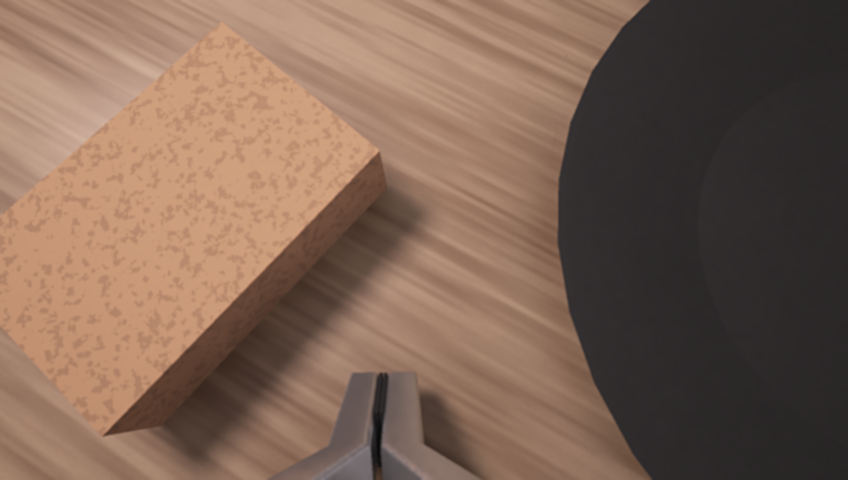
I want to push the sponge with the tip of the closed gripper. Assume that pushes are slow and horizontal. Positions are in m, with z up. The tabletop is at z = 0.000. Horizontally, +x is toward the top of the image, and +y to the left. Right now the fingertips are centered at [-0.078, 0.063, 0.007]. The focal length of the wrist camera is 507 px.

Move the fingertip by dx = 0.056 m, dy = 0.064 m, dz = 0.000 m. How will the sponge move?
It slides along with almost no turn.

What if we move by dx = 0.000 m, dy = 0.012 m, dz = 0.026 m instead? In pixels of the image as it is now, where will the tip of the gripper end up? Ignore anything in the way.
[331, 402]

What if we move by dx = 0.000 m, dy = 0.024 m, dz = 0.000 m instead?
[305, 398]
